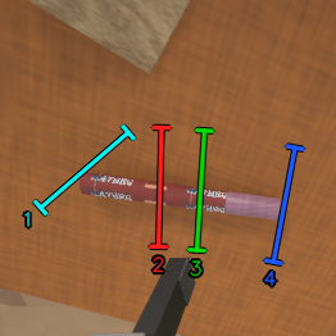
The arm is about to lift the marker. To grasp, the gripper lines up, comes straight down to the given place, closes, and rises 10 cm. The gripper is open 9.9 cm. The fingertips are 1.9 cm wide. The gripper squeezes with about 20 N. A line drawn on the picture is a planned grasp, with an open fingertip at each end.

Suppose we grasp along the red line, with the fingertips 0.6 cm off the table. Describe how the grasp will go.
It's held firmly, and lifts cleanly.
